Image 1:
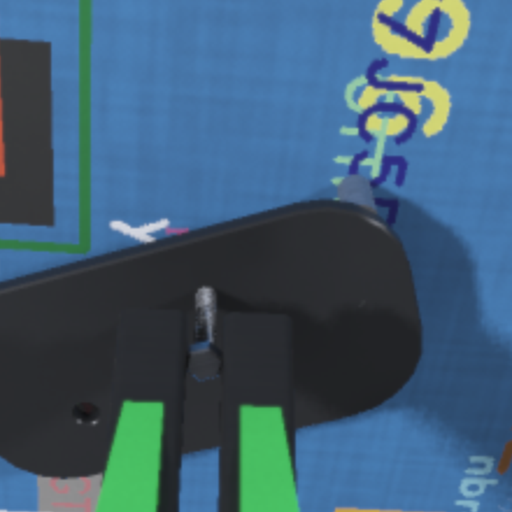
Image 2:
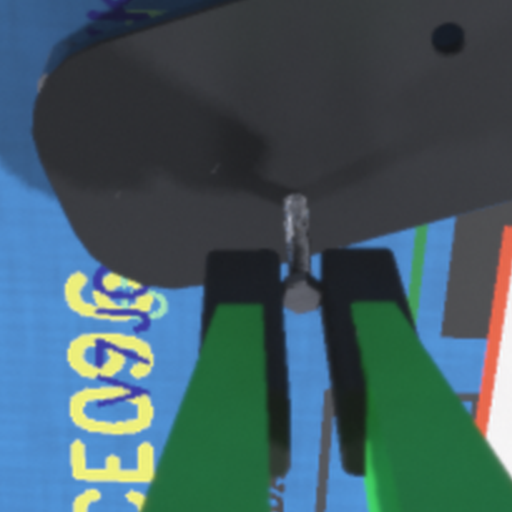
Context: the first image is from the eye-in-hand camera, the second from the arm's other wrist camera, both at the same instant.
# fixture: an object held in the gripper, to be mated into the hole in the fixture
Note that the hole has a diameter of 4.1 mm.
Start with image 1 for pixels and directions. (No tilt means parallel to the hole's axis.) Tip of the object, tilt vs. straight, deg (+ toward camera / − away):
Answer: -4°

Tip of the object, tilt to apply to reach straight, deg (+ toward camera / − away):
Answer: 4°

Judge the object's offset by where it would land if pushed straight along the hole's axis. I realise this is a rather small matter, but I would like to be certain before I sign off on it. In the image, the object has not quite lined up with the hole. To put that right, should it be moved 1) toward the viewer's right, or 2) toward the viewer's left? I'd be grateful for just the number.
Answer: 2

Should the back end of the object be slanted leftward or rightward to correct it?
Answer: It should be slanted rightward.

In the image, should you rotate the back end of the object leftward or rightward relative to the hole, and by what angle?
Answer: Rightward, 2°

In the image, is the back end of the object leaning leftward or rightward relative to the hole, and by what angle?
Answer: Leftward, 2°

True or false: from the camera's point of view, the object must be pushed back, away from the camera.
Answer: True

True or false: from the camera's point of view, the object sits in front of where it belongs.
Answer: True

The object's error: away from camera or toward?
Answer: Toward the camera.
